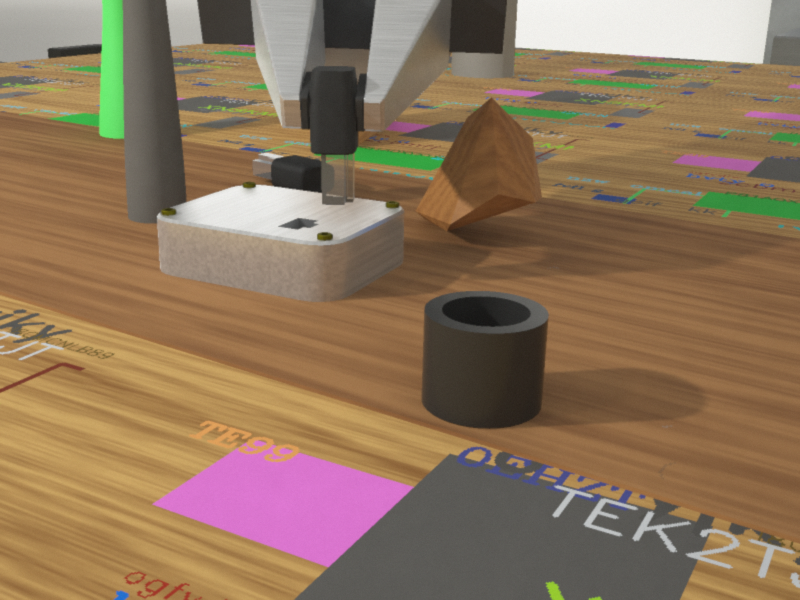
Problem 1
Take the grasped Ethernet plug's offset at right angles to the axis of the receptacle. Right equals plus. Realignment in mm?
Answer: -11.1 mm
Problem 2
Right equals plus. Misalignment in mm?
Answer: 11.1 mm
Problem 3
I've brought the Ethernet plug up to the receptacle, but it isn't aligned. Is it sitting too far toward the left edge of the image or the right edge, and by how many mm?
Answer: The right edge, 11.1 mm
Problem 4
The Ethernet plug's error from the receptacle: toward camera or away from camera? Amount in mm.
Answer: Toward camera, 5.2 mm.
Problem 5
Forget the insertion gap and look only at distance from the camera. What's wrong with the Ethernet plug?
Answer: Too close to the camera.
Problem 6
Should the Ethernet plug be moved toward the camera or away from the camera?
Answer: away from the camera
